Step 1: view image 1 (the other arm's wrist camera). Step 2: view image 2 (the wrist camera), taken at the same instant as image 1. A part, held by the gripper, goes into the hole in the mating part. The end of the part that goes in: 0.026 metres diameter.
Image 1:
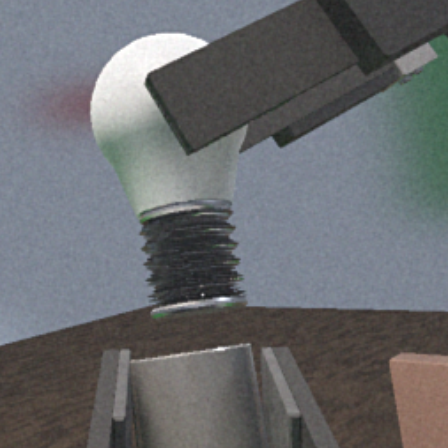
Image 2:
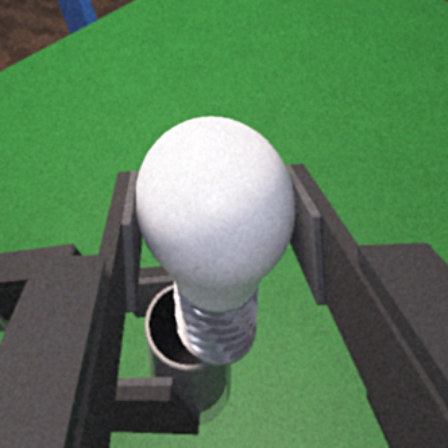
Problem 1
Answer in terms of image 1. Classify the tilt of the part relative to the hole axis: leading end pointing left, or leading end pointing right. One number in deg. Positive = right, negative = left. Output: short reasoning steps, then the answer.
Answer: Leading end at (199, 312)
50 mm back along its center line: (171, 126)
If it were straight, that would be at (170, 126)
The difference has a component of 0.9 px right
At about 3.55 px/mm, that's 0.9 / 3.55 = 0.3 mm
Its tail end leans asin(0.3 / 50) = 0° that way
Answer: 0
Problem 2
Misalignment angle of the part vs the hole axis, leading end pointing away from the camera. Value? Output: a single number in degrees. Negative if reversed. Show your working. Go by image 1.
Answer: Leading end at (199, 312)
50 mm back along its center line: (171, 126)
If it were straight, that would be at (170, 126)
The difference has a component of 0.2 px away from the camera
At about 1.07 px/mm, that's 0.2 / 1.07 = 0.2 mm
Its tail end leans asin(0.2 / 50) = 0° that way
Answer: 0
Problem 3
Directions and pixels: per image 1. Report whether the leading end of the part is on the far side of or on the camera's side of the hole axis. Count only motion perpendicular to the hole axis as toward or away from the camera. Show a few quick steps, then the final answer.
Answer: Image 1: leading end at (199, 312), hole at (188, 352)
Image 2: leading end at (216, 324), hole at (187, 322)
Let g be the gap along the axis, d the offset away from image 1's camera, and s the offset to the right in image 1
s ≈ 4.1 mm
In image 1 it looks 8.9 mm out along the axis: 1.0 g = 8.9
In image 2 it looks 9.4 mm across the axis (right is positive): 0.97 d - 0.25 s = 9.4
Solving: g = 8.9 mm, d = 10.7 mm
Answer: far side
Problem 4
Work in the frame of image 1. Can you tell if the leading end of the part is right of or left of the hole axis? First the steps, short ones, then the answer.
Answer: Leading end at (199, 312), hole at (188, 352)
Gap along the axis ≈ 8.9 mm
Pushed straight in, it lands at (205, 349)
Its miss has a component of 17.1 px right
Scale that way ≈ 4.14 px/mm
Offset = 17.1 / 4.14 = 4.1 mm
Answer: right
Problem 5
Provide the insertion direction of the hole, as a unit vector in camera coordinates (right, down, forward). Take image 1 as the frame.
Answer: [0.14, 0.92, -0.38]
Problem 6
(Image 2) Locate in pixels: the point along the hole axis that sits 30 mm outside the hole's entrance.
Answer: (183, 260)
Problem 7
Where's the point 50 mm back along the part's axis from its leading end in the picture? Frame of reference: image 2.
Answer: (214, 210)
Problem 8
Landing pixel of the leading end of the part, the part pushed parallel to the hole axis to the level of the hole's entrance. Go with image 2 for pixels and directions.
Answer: (217, 342)
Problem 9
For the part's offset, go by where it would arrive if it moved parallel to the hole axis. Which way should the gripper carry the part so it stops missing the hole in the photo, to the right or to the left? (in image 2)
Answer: It should carry it to the left.
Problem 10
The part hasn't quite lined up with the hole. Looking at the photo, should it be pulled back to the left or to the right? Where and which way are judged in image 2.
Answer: It should be pulled back to the left.
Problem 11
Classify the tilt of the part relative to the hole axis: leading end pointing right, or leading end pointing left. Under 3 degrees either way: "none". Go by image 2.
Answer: none
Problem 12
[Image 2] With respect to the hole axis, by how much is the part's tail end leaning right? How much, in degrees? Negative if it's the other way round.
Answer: 0
